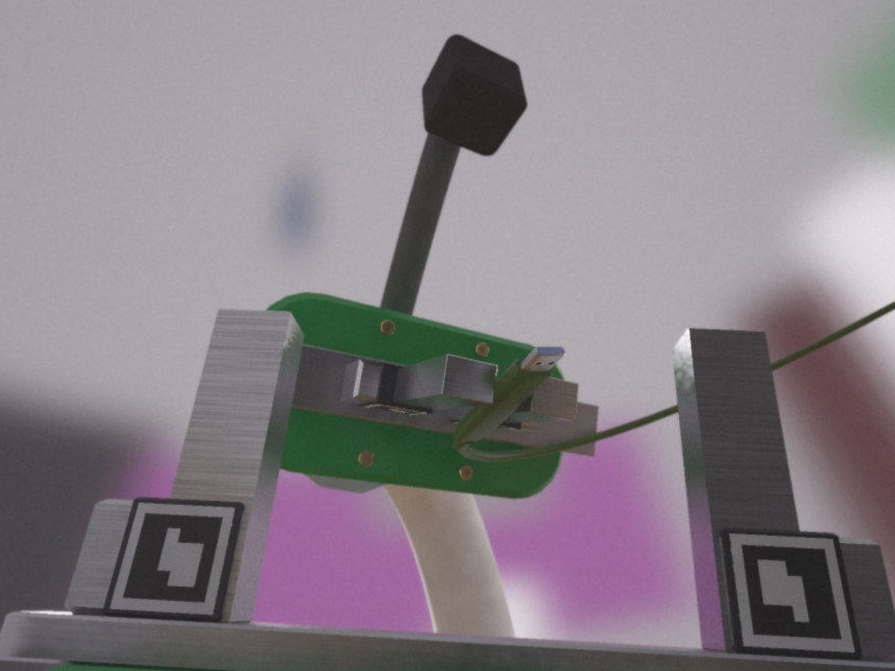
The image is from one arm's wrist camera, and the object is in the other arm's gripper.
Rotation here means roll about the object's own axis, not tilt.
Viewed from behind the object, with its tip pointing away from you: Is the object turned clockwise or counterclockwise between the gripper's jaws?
Clockwise

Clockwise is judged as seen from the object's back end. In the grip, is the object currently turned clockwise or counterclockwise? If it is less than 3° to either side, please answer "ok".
Clockwise

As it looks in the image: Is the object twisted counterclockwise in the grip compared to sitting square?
Yes

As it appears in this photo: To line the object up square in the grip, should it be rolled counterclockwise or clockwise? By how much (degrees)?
15° clockwise
